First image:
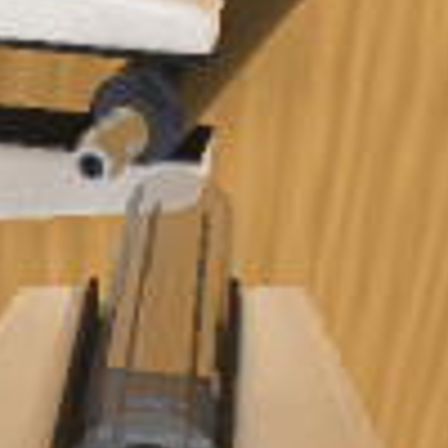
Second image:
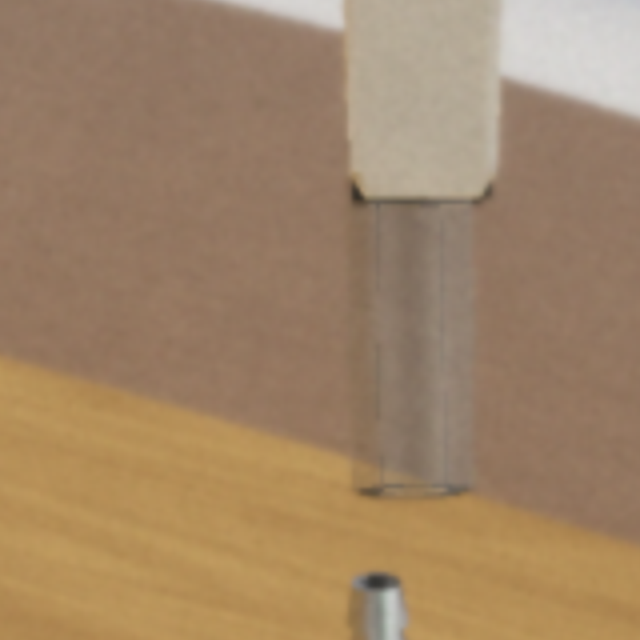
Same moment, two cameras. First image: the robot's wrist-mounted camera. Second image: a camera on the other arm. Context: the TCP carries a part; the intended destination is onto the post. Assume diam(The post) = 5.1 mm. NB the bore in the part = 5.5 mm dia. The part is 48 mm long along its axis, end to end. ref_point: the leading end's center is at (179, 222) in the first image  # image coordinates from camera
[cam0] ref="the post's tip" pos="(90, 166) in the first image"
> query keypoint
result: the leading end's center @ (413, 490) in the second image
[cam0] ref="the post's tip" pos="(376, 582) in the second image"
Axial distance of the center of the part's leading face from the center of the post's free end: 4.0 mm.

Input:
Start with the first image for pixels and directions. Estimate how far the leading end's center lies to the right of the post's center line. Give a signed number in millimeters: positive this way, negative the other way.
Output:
9.7

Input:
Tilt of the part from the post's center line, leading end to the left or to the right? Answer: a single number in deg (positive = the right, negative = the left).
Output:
-13

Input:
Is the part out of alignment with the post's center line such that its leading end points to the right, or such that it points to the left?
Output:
left

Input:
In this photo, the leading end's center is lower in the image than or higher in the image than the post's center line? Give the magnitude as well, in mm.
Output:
lower, 3.4 mm

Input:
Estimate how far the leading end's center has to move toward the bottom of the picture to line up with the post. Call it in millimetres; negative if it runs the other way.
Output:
-3.4
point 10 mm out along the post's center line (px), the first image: (56, 201)
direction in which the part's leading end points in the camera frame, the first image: [0.00, -0.34, 0.94]
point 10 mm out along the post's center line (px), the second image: (372, 462)
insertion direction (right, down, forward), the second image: [0.00, 0.90, 0.43]
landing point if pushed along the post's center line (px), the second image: (414, 535)
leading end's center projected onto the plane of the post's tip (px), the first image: (190, 207)
